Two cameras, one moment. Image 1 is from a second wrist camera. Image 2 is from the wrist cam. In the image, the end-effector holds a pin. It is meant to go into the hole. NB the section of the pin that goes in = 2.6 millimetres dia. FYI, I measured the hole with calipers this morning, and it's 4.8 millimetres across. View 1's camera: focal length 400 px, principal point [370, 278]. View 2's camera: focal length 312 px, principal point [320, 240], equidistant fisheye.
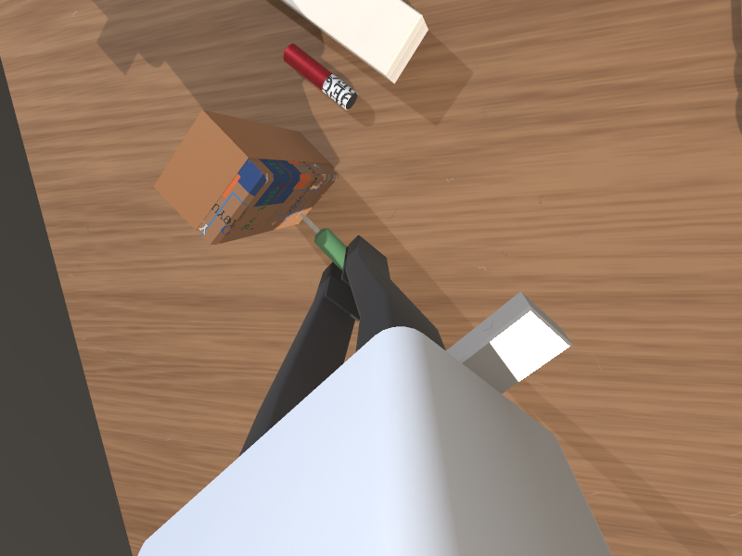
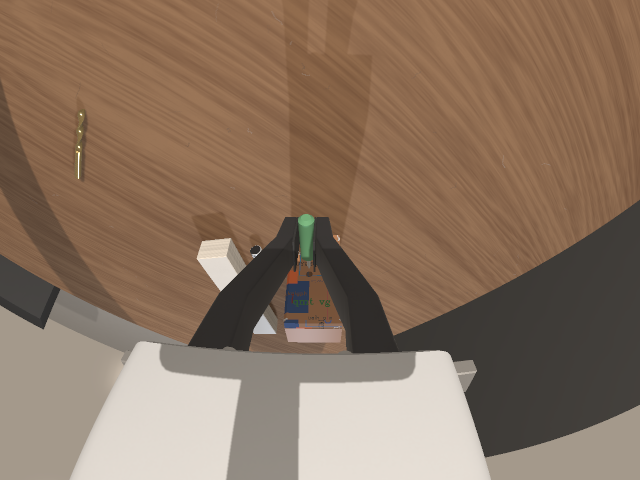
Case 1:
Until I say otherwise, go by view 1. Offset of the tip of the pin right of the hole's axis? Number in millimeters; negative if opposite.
-0.3
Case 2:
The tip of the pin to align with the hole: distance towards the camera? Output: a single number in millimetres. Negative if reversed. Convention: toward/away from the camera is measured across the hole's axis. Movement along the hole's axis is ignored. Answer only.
-0.3
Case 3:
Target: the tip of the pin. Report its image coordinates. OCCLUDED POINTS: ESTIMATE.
[300, 213]
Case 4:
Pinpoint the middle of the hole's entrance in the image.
[289, 201]
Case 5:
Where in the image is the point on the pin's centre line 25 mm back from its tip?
[336, 250]
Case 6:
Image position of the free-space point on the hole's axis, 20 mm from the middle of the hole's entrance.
[318, 231]
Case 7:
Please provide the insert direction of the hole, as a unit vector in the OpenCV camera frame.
[-0.69, -0.72, 0.02]
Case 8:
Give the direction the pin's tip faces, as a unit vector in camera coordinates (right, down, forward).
[-0.69, -0.72, 0.02]
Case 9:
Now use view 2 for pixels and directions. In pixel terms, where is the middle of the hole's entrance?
[309, 274]
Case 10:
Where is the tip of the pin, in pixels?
[309, 268]
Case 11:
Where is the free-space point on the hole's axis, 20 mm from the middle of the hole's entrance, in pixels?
[308, 257]
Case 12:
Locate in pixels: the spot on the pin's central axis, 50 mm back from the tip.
[305, 218]
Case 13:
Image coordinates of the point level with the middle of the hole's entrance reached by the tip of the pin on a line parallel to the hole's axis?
[309, 274]
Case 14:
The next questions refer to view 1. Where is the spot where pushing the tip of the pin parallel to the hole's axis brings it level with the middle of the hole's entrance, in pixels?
[289, 201]
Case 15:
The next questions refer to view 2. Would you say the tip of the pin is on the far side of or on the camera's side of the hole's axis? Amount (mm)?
camera's side, 0.4 mm
